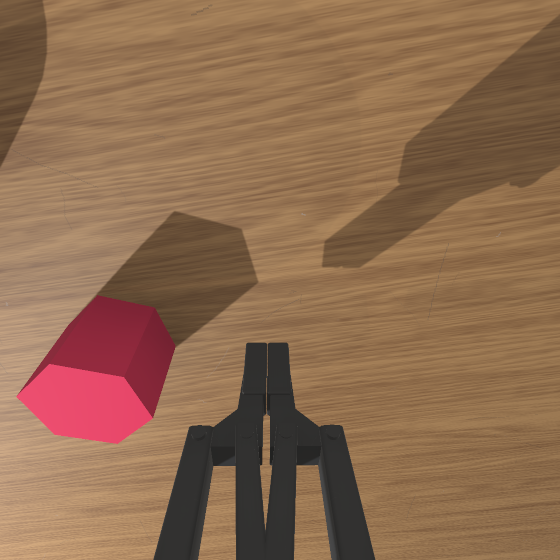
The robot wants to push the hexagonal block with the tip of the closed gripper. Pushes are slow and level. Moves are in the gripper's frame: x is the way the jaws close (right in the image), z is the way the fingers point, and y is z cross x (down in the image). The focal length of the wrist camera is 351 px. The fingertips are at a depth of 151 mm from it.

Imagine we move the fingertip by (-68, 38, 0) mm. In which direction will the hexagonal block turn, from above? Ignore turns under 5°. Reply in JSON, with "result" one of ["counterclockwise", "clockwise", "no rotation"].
{"result": "clockwise"}

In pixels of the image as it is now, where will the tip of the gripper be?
(125, 410)

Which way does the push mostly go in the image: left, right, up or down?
left

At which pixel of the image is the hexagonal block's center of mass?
(107, 367)
